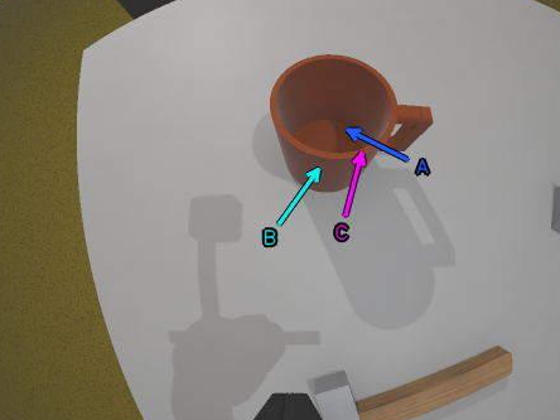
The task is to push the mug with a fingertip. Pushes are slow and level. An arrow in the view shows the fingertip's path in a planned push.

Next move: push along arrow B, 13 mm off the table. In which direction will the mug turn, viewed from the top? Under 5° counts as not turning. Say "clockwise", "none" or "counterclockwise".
none
